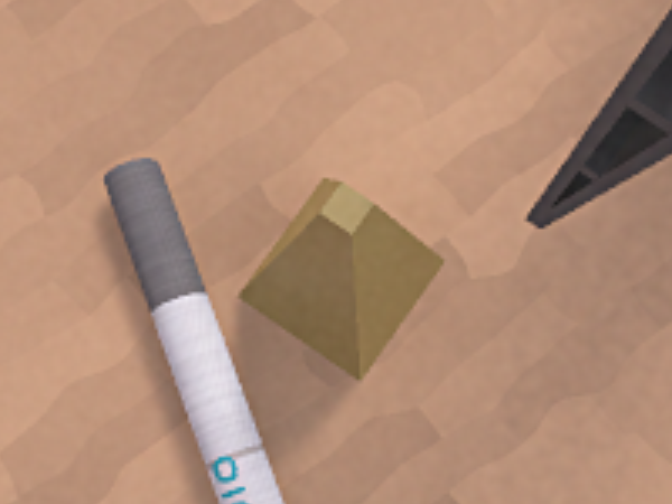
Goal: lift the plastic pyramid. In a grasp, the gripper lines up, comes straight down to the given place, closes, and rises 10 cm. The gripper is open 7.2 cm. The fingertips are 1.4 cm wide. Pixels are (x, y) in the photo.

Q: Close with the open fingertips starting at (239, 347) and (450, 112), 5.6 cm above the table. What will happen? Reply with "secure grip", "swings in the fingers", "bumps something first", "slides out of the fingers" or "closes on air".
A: secure grip
